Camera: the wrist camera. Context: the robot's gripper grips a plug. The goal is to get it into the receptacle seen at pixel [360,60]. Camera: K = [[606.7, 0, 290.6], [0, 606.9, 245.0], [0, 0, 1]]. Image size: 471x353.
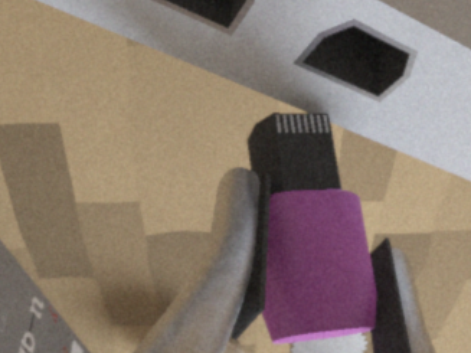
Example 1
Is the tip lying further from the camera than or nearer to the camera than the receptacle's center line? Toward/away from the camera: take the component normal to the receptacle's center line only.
further
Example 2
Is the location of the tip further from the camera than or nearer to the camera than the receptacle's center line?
further
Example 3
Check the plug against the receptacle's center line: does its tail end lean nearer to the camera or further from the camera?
further
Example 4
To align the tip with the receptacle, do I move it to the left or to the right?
right
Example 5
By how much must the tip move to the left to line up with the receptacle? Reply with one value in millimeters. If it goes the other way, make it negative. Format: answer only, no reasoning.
-11.2
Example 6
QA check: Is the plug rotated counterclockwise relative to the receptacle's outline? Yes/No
Yes
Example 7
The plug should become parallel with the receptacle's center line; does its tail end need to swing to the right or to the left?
left
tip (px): [291, 126]
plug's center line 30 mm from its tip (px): [315, 282]
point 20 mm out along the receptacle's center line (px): [356, 164]
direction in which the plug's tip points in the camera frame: [-0.14, -0.96, 0.24]
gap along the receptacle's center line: 2.5 mm
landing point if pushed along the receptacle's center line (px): [293, 114]
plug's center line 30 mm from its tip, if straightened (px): [276, 274]
